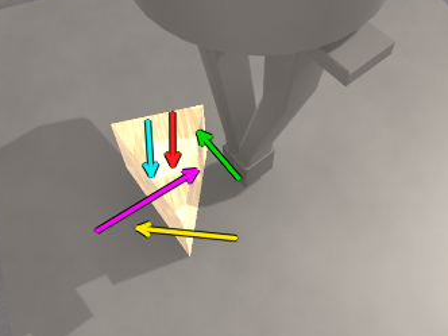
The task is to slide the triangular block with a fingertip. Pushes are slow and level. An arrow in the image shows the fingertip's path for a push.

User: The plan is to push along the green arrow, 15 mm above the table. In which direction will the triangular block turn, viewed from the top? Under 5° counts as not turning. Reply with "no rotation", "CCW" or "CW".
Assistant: CCW
